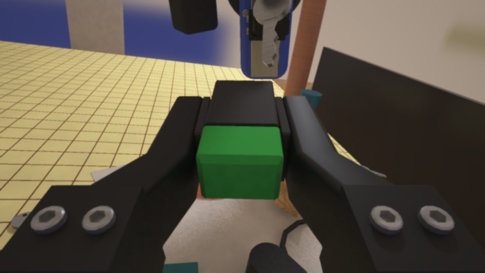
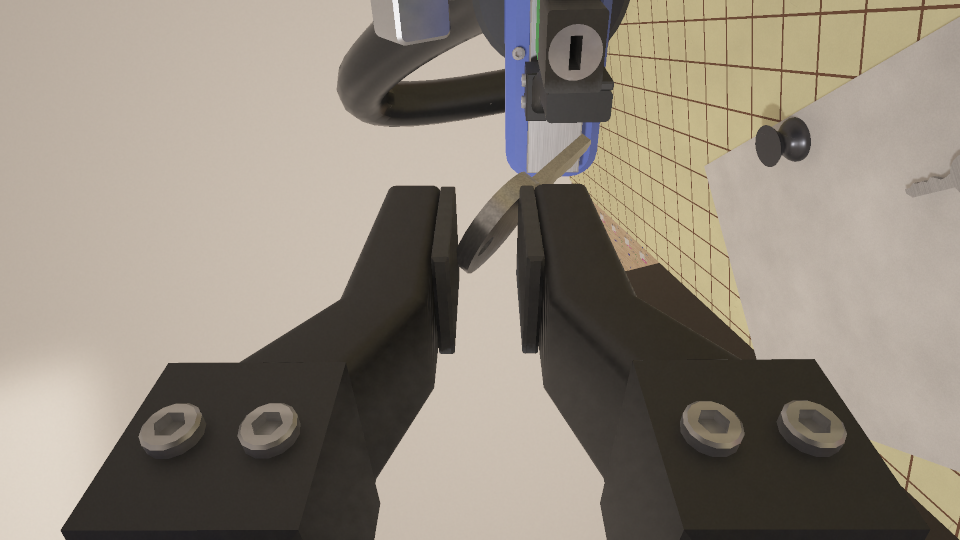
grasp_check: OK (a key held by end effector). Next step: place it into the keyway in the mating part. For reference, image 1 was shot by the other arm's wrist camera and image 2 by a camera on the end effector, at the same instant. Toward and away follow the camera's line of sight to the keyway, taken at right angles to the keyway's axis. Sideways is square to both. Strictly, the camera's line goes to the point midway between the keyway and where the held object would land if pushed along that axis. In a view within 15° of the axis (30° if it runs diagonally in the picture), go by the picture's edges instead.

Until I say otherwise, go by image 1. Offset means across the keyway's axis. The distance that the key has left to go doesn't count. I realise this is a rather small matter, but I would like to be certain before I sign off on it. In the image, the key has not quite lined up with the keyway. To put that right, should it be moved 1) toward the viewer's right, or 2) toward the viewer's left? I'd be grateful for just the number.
2
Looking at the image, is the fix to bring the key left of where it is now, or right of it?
The fix is to bring it left.
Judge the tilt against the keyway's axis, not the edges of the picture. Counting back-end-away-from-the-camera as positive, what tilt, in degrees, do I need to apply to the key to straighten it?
32.5 degrees
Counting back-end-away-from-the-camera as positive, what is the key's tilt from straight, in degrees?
-32.5 degrees
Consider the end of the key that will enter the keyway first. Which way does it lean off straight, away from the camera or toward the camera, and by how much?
Away from the camera, 32.5°
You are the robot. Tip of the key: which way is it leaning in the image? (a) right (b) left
b
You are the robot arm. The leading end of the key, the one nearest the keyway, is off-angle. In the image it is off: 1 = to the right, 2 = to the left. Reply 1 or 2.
2
